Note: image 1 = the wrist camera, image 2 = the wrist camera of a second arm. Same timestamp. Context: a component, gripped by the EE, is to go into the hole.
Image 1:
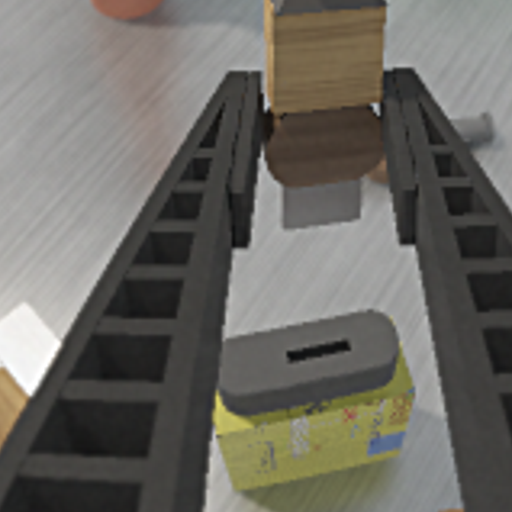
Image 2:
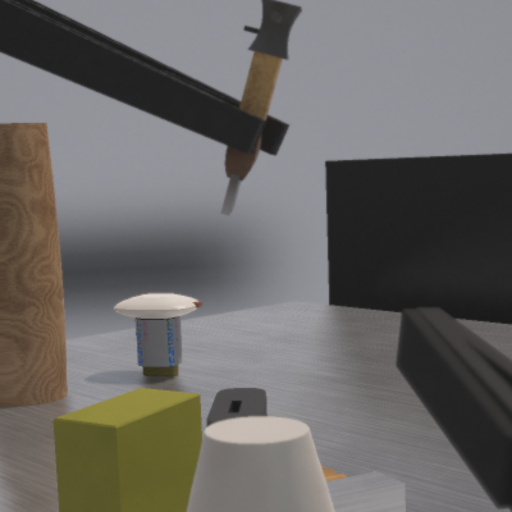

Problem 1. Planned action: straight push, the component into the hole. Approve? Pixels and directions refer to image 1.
Not yet. Swing the component's upper end 18° towards the camera, pivoting on its bottom. Then slide it straight in.
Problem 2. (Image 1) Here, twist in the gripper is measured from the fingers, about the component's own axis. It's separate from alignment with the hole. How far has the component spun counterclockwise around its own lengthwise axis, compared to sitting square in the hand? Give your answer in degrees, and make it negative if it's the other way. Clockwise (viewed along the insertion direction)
13
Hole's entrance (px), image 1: (318, 351)
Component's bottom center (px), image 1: (320, 221)
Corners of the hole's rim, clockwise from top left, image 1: (286, 351), (348, 338), (351, 350), (288, 363)
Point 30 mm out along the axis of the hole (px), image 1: (319, 284)
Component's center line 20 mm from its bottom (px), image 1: (322, 118)
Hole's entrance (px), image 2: (235, 406)
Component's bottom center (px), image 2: (227, 211)
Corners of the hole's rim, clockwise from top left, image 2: (231, 400), (242, 400), (238, 412), (227, 412)
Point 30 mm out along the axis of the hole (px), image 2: (230, 294)
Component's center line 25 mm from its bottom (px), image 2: (252, 115)
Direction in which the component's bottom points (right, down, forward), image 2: [-0.24, 0.94, 0.25]
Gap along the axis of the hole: 51.5 mm
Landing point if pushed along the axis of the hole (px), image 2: (235, 406)
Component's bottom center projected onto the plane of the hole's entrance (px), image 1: (318, 351)
